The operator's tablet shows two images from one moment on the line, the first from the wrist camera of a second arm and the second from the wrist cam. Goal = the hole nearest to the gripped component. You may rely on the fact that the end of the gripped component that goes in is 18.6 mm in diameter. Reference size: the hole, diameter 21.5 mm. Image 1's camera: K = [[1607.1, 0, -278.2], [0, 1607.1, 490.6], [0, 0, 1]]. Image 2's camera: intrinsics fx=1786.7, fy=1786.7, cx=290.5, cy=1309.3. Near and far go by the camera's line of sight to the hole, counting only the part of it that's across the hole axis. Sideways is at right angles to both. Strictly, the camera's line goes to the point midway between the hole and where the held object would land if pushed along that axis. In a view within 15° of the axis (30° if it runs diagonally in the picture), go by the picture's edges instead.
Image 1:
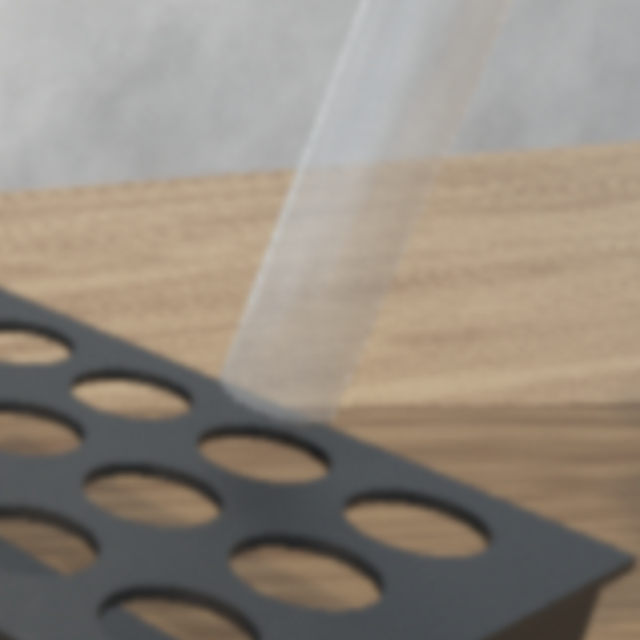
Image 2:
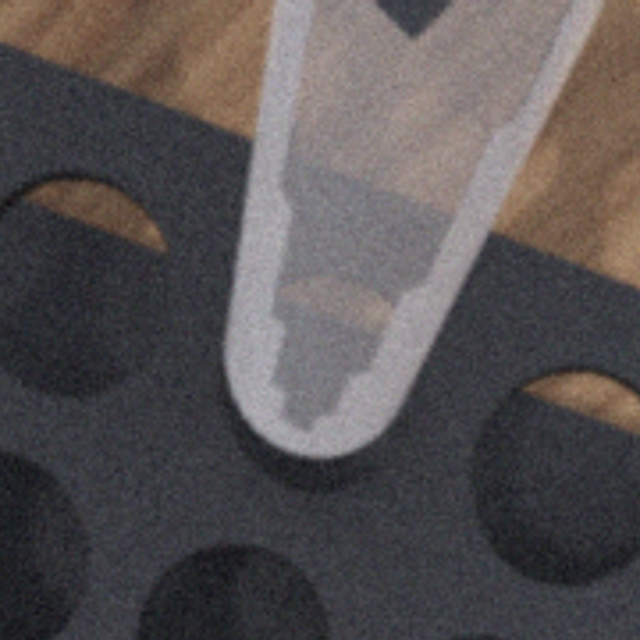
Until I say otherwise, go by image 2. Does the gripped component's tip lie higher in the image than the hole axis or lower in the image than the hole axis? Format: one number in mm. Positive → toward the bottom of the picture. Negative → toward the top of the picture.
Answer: 0.1

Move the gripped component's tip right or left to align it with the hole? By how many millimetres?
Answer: 0.0 mm

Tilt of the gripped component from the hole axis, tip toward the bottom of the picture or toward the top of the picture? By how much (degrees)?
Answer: 1.6° down

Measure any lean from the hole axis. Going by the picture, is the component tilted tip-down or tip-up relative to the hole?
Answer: tip-down

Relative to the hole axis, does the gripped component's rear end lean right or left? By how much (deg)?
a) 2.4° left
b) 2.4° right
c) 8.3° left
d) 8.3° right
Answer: d
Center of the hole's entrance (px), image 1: [263, 451]
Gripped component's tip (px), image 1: [275, 400]
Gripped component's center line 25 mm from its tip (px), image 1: [332, 258]
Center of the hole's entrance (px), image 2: [322, 382]
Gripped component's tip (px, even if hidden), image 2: [318, 359]
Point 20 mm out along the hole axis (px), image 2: [312, 327]
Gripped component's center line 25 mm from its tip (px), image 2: [345, 271]
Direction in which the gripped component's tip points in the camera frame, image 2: [-0.08, -0.22, 0.97]
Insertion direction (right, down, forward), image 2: [0.06, -0.24, 0.97]
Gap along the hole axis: 9.3 mm
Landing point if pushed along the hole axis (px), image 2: [322, 383]
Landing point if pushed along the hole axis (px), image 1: [263, 452]

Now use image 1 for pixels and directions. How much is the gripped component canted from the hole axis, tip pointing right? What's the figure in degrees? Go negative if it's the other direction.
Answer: -8.4

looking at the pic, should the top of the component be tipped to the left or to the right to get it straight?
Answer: left
